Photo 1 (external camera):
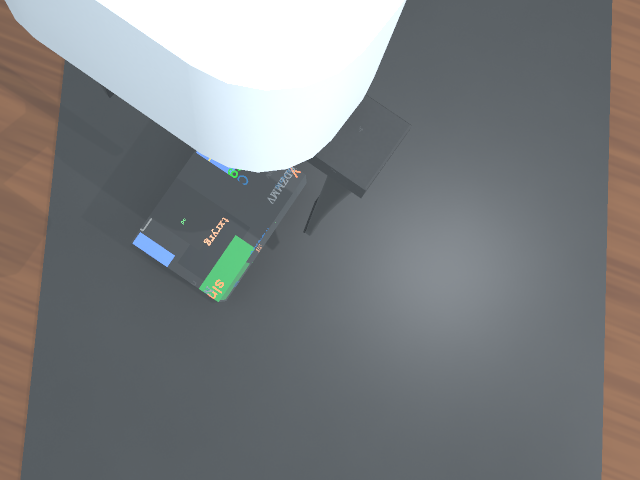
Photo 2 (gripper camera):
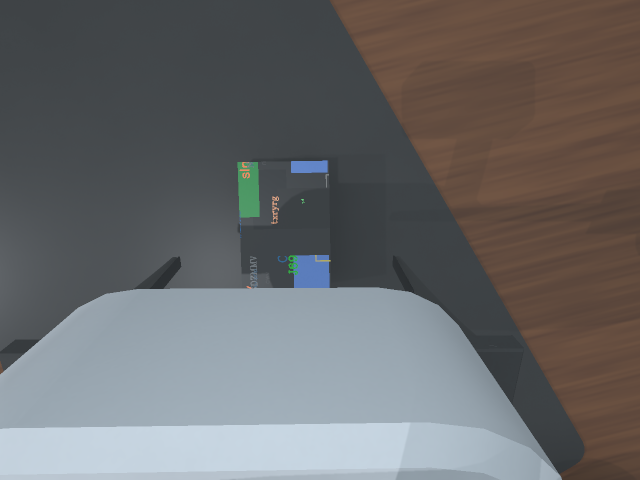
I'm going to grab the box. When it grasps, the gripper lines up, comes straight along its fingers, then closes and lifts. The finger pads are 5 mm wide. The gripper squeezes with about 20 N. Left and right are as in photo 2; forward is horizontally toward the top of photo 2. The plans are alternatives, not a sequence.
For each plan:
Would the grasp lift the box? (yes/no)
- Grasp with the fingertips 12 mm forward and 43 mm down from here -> yes
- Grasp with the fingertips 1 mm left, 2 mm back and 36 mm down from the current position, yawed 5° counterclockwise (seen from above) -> no
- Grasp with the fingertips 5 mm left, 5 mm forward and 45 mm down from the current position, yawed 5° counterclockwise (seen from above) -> yes
